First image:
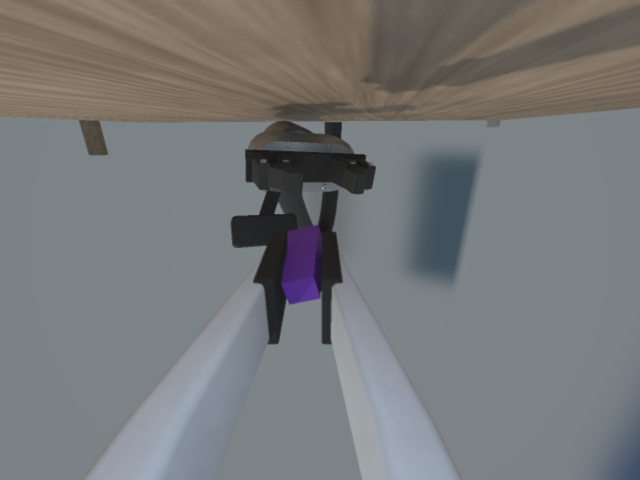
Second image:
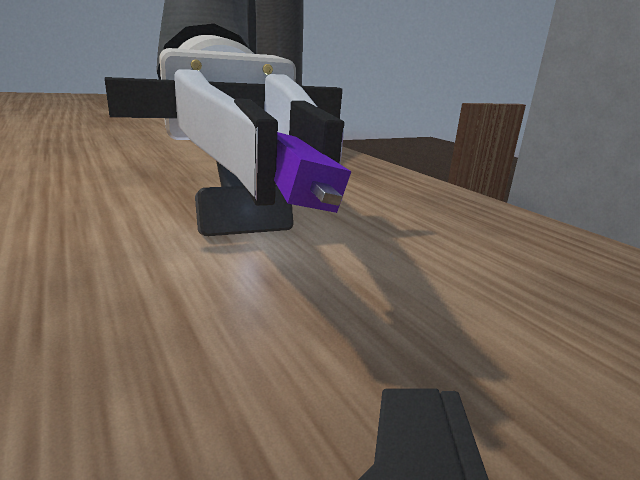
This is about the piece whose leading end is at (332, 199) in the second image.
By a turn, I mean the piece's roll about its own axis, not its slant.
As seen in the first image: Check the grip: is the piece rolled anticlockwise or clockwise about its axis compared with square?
Anticlockwise
